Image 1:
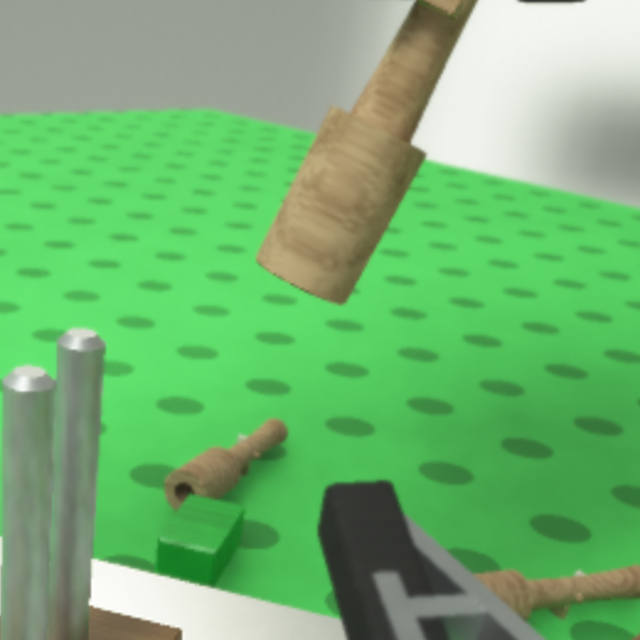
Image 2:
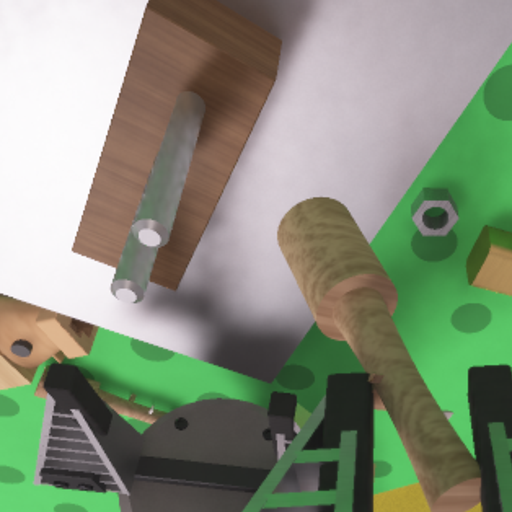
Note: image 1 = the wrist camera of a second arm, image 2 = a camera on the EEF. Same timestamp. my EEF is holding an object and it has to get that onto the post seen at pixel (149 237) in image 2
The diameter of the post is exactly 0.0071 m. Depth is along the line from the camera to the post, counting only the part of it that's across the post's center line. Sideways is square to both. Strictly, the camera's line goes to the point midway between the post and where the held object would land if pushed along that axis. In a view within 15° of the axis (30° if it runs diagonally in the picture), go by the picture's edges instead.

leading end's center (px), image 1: (299,281)
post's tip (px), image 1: (81,333)
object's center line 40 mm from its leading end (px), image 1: (440,13)
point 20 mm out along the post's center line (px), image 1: (88,190)
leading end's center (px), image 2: (315,230)
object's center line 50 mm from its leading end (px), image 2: (416,415)
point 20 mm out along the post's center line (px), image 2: (129,303)
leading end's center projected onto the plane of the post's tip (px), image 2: (316,212)
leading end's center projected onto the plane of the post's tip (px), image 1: (294,320)
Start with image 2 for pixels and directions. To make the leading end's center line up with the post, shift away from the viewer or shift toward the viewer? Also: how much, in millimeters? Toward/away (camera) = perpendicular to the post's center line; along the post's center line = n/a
away, 17 mm
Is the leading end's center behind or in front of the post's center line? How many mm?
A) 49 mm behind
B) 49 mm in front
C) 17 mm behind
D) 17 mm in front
D
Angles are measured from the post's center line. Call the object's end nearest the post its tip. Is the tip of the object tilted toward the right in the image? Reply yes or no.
no
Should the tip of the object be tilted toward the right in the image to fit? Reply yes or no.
yes
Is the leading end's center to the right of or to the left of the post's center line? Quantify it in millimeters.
right, 31 mm
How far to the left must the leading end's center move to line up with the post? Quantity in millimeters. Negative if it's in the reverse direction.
31
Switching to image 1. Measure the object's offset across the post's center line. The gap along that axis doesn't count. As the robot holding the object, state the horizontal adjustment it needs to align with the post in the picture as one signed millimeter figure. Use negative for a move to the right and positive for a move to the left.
+32 mm
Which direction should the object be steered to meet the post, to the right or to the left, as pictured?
It should be steered to the left.
